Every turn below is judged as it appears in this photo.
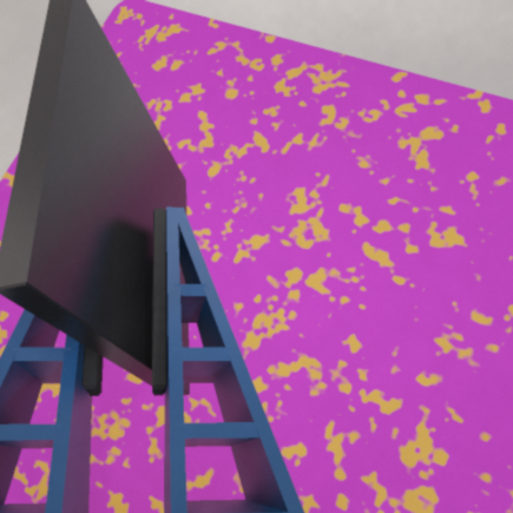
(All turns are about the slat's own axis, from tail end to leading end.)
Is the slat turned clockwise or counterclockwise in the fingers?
counterclockwise
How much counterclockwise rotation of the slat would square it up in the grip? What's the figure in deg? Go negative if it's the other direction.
-24
